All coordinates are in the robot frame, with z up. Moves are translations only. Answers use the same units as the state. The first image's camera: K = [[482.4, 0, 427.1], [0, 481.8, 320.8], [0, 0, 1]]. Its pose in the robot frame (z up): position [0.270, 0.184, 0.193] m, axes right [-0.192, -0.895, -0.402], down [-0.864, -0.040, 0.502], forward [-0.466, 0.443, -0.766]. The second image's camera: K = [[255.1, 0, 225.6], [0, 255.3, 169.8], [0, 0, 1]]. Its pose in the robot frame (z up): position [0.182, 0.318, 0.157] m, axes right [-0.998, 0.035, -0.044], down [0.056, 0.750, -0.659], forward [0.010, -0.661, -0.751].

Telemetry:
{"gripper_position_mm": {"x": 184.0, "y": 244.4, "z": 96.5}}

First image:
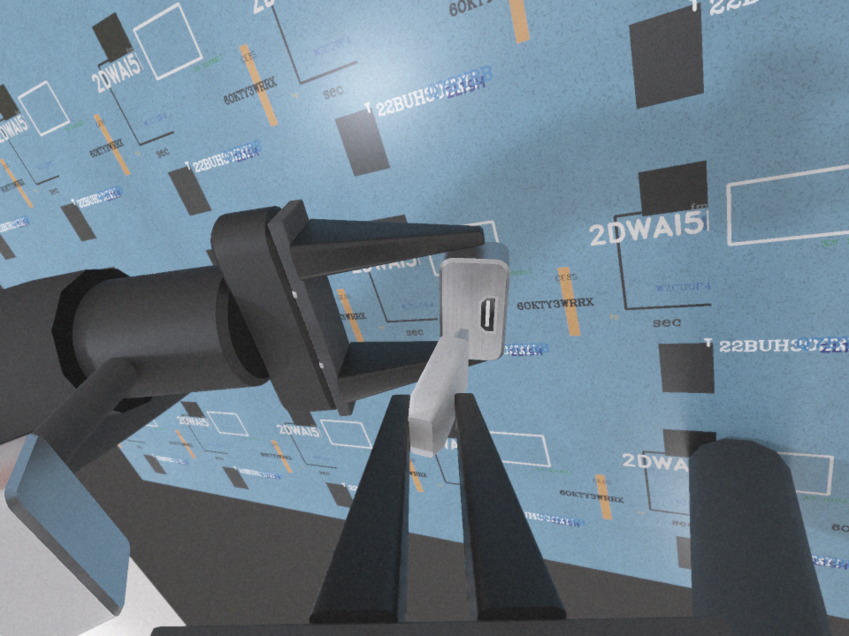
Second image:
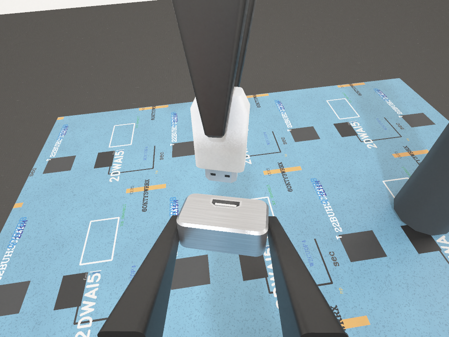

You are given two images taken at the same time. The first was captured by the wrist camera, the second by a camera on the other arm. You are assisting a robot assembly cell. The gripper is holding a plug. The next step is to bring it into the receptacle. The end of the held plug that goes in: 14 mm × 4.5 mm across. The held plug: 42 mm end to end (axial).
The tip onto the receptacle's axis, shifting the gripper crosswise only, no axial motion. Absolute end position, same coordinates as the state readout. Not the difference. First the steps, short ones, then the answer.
Now at {"x": 184.0, "y": 244.4, "z": 96.5}
Move by {"x": -2.2, "y": -7.3, "z": -2.2}
x: 184.0 - 2.2 = 181.8
y: 244.4 - 7.3 = 237.1
z: 96.5 - 2.2 = 94.3
Answer: {"x": 181.8, "y": 237.1, "z": 94.3}
